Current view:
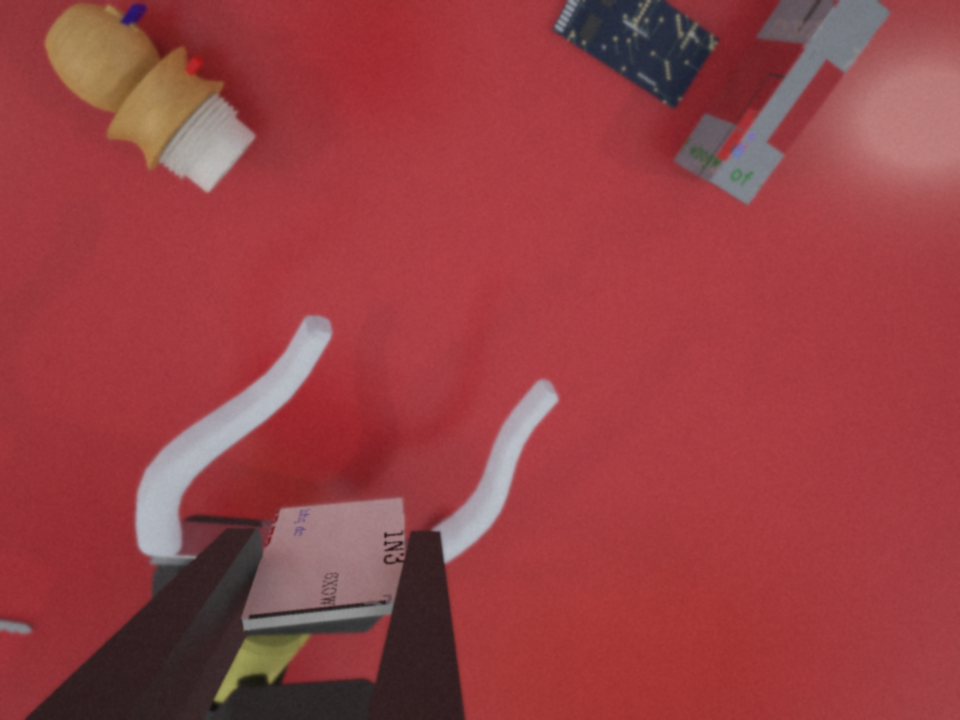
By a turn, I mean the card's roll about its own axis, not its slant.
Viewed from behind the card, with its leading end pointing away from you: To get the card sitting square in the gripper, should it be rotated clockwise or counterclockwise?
Clockwise

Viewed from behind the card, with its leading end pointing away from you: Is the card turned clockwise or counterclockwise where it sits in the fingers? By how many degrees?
Counterclockwise, 2.1°

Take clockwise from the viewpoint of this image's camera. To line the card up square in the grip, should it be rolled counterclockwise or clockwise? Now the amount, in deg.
Clockwise, 2.1°

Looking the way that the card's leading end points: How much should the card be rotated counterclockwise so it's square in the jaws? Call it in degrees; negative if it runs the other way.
-2.1
